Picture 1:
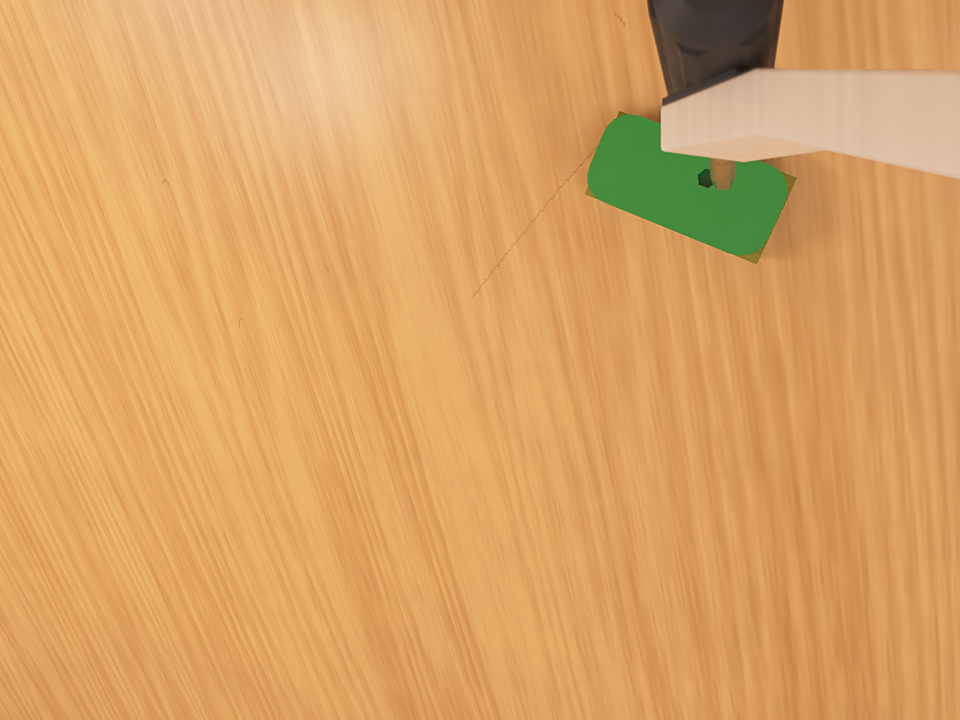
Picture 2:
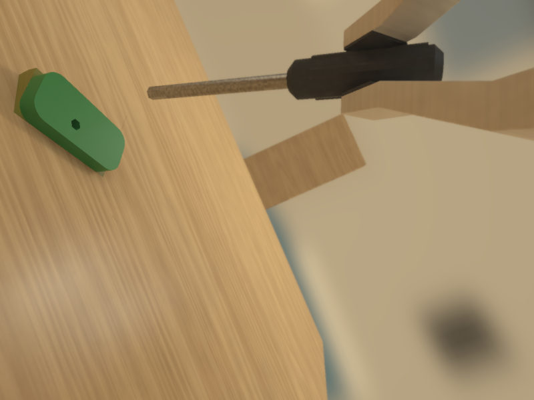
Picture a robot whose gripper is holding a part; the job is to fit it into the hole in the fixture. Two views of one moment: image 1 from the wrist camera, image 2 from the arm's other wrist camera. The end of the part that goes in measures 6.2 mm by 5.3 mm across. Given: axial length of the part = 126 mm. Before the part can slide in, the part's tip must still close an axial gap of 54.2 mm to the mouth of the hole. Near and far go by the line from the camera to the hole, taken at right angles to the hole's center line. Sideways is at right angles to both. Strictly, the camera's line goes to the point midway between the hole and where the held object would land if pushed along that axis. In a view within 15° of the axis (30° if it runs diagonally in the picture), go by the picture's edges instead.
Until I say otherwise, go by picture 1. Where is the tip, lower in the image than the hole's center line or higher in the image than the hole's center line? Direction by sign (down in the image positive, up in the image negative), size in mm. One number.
5.2
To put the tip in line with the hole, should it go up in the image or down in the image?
up
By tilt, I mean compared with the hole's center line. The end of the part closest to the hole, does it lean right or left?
It leans left.
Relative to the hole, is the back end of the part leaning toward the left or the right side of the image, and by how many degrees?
Toward the right side, 3 degrees
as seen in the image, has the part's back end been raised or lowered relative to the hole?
it's been raised.
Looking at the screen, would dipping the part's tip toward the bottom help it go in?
No
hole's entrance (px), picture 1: (707, 178)
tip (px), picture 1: (723, 179)
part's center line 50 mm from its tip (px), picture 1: (721, 130)
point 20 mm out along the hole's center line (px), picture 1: (701, 172)
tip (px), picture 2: (150, 93)
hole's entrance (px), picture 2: (75, 124)
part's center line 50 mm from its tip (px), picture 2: (245, 84)
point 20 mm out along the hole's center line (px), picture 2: (105, 119)
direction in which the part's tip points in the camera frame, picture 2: [-0.93, -0.03, 0.36]
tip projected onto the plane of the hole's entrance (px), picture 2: (62, 110)
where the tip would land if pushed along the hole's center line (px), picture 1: (733, 194)
